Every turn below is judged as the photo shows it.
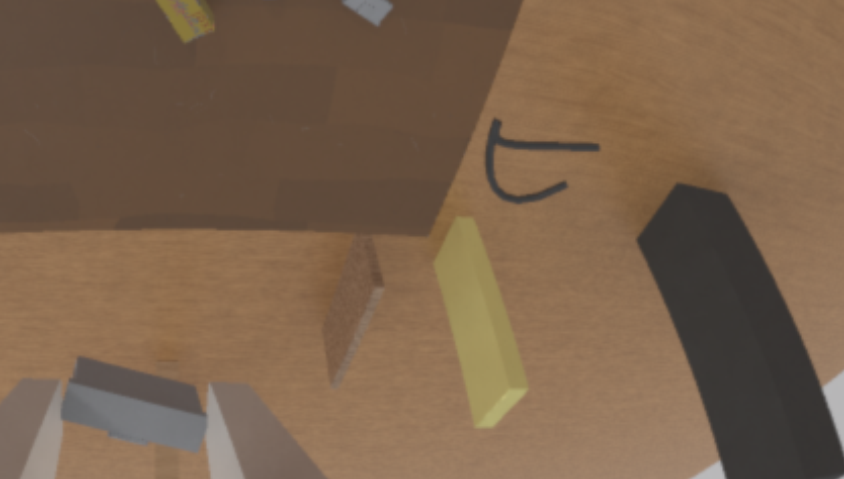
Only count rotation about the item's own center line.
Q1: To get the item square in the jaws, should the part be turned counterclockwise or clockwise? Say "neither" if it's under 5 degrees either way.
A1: counterclockwise

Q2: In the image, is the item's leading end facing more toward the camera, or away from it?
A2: away
